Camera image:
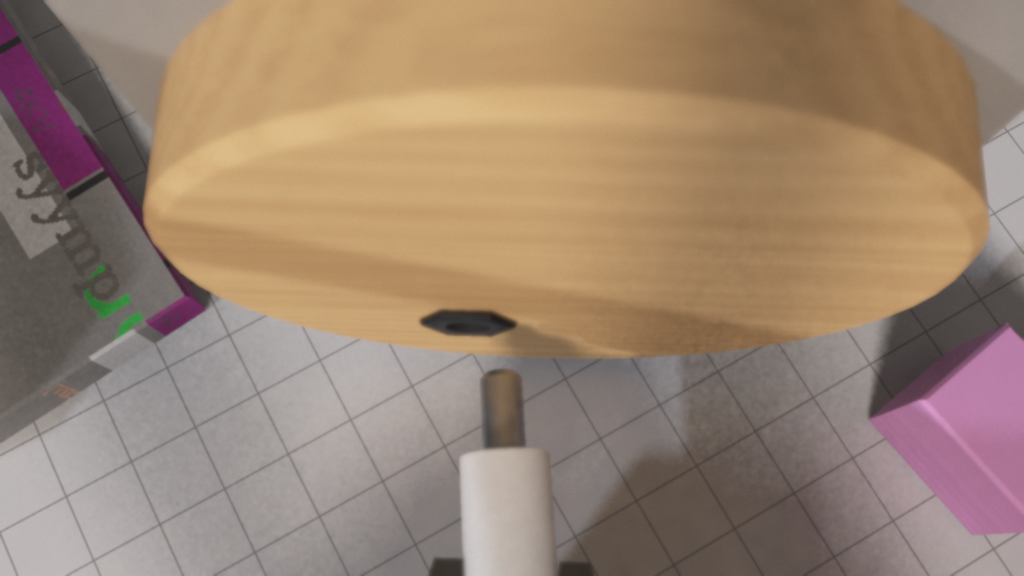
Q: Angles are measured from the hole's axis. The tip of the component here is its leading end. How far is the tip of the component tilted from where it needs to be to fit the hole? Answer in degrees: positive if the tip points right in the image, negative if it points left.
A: -5°
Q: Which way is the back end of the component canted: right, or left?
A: It's canted right.
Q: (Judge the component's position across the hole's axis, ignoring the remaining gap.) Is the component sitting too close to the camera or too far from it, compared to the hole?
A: Too close
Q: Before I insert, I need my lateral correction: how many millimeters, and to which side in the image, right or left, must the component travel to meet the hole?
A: 5 mm, left
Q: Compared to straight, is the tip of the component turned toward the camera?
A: No
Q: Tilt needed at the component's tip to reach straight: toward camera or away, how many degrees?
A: Toward, 4°
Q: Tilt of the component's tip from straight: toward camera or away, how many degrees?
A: Away, 4°
